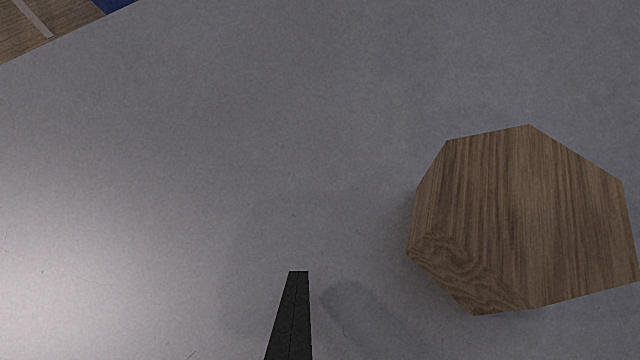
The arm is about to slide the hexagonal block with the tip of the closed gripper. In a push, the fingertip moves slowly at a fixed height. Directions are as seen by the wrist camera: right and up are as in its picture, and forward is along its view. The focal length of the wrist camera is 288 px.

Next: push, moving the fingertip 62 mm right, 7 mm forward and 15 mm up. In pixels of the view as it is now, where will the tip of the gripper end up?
(437, 241)

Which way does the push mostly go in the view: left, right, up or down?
right

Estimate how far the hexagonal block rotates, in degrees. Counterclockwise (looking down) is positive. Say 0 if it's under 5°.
0
